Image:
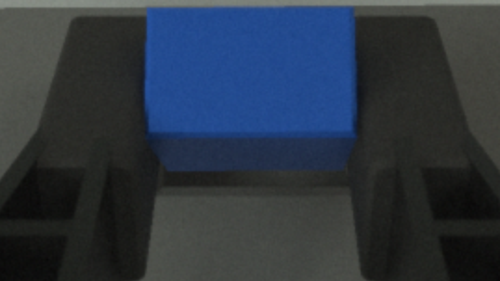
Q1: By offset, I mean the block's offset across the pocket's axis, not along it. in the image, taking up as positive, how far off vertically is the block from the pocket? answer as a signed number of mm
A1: -2.0 mm
